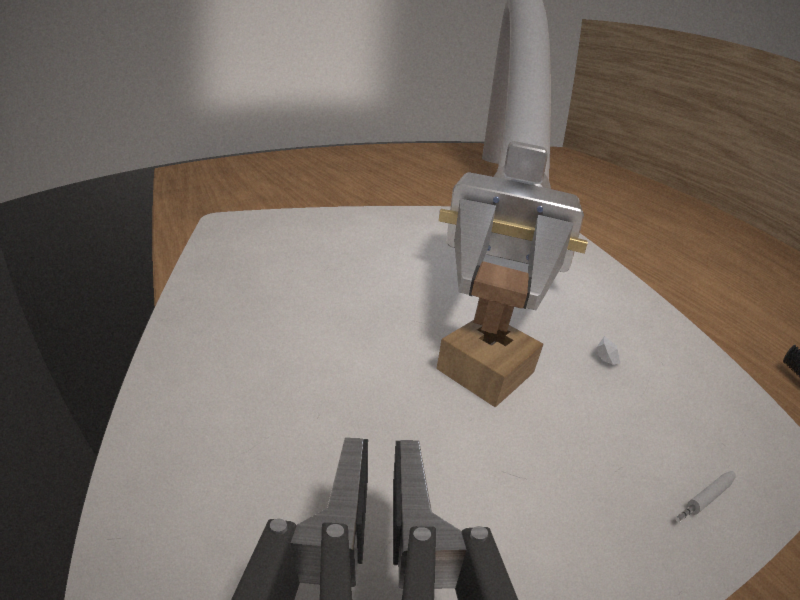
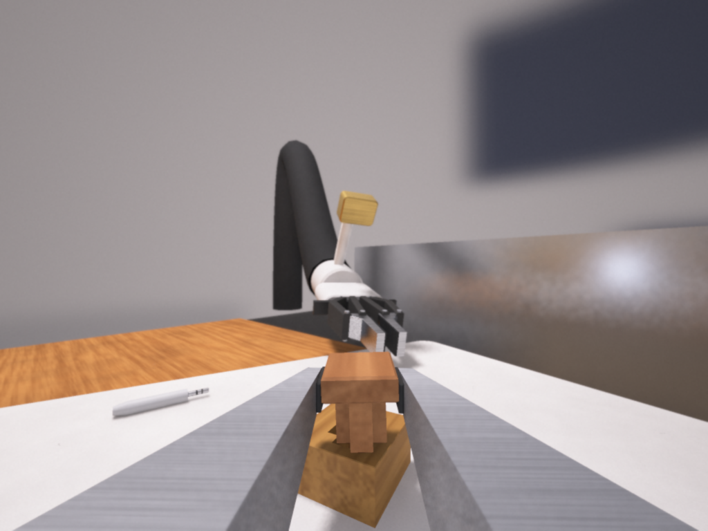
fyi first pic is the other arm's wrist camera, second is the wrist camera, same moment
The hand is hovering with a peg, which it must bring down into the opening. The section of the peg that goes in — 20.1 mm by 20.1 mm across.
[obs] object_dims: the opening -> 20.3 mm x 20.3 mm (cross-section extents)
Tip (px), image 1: x=490, y=324
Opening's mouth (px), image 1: x=495, y=335
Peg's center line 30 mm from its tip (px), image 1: x=503, y=277
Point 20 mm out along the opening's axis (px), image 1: x=502, y=305
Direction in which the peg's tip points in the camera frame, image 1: [-0.13, 0.86, 0.49]
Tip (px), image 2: x=361, y=437
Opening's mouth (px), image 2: x=352, y=433
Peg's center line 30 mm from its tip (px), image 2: x=359, y=366
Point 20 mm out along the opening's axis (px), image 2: x=352, y=387
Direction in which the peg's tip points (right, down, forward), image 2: [0.03, 1.00, 0.04]
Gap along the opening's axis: 2 mm
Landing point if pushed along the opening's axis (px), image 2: x=361, y=442
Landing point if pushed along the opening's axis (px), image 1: x=490, y=327

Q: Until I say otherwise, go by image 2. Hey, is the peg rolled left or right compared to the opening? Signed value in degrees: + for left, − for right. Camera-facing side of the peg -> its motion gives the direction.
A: -27

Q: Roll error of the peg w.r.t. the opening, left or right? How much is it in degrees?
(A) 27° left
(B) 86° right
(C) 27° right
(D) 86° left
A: C

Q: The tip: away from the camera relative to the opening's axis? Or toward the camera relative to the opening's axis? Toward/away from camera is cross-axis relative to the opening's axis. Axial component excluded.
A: Toward

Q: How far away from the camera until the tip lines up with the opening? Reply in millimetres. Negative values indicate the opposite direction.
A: 7

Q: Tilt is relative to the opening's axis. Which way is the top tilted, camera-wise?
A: Toward the camera.

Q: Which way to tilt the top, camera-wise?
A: Away from the camera.

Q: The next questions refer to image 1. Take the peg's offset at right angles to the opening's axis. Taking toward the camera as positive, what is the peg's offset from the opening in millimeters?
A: -7 mm
